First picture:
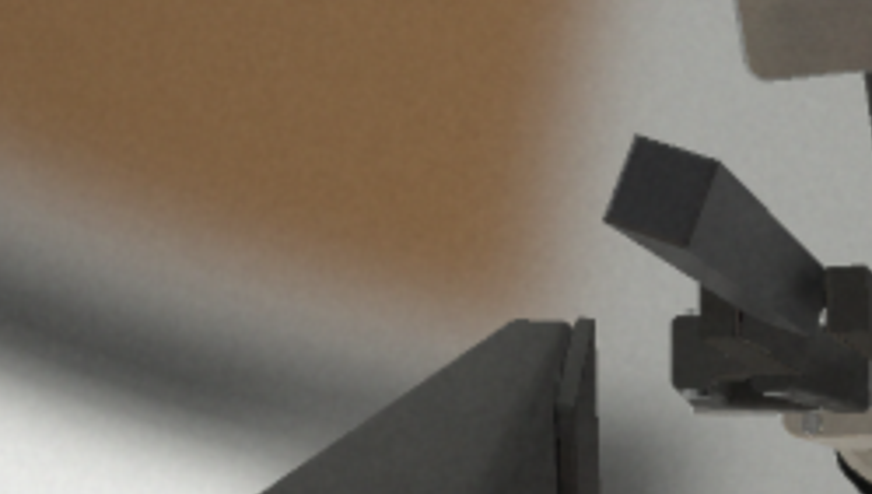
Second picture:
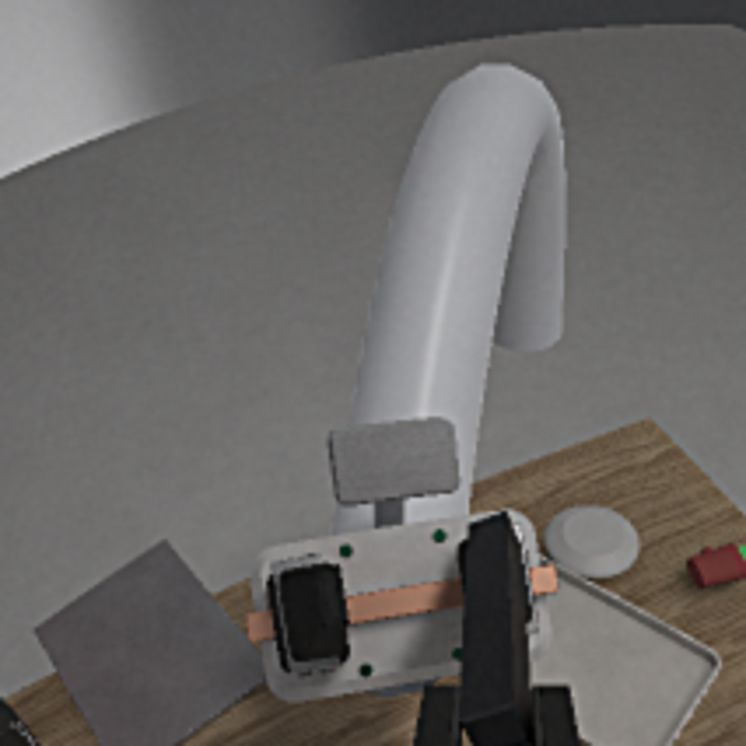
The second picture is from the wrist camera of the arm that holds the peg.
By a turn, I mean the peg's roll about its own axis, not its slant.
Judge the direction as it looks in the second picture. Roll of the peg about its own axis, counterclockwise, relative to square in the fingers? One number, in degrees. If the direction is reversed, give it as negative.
21.6

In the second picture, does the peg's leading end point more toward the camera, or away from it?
away
